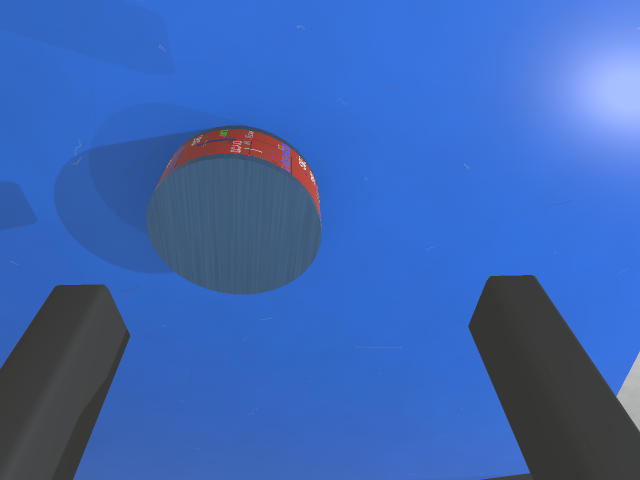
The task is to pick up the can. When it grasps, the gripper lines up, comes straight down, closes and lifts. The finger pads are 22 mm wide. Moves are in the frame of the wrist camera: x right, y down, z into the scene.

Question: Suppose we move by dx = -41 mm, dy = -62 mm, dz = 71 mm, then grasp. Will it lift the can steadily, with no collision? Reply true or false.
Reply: false
